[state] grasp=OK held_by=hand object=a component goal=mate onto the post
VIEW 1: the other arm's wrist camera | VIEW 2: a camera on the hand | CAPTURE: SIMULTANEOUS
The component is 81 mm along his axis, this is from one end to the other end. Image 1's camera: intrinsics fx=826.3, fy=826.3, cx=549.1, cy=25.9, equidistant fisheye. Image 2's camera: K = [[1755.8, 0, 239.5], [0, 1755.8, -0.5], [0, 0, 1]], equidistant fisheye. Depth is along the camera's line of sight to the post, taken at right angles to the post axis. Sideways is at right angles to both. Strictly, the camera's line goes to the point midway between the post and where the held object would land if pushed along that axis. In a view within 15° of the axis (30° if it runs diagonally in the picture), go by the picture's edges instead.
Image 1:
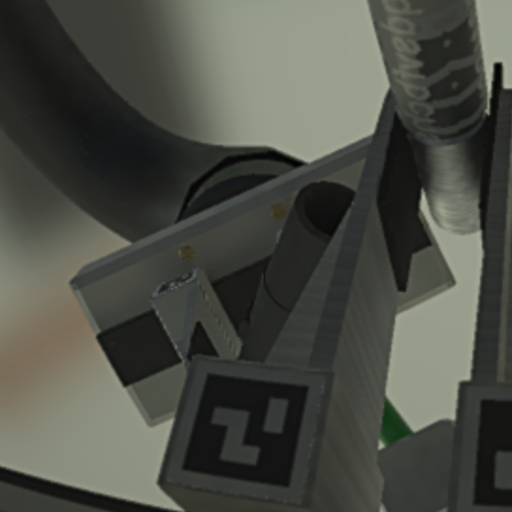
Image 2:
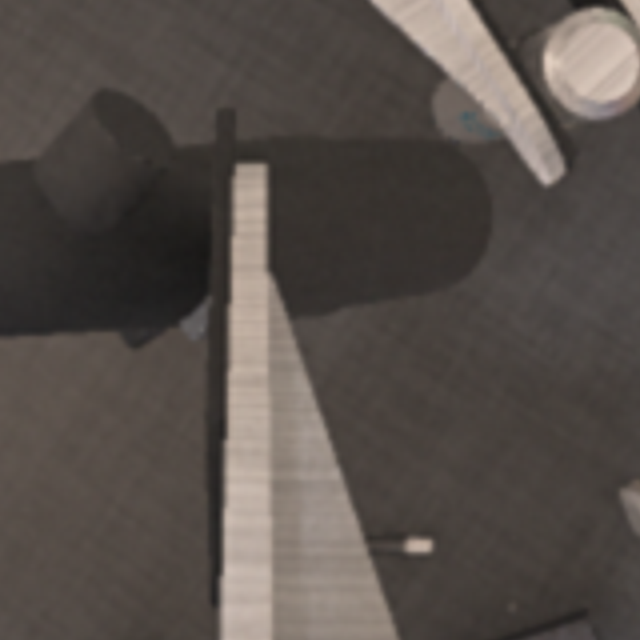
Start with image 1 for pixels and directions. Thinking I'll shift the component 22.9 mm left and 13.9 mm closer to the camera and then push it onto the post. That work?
No. That move goes the wrong way. Tilt the component's tail end 33 degrees right and 3 degrees farther from the camera, pivoting on its leading end. Move the component 22.9 mm right and 13.9 mm closer to the camera. Then push it straight on.
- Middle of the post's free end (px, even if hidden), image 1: [465, 208]
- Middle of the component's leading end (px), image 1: [335, 212]
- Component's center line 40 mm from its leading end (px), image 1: [284, 322]
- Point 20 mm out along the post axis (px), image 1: [476, 259]
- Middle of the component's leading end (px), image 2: [423, 215]
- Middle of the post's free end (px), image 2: [601, 62]
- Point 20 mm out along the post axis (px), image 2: [638, 49]
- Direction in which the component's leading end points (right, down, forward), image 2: [0.55, 0.06, 0.83]
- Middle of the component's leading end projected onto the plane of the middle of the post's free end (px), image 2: [416, 213]
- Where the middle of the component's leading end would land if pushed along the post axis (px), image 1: [324, 188]
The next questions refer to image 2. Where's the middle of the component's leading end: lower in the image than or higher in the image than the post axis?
Lower
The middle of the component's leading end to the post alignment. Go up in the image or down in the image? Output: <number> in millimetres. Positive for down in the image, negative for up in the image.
-16.7
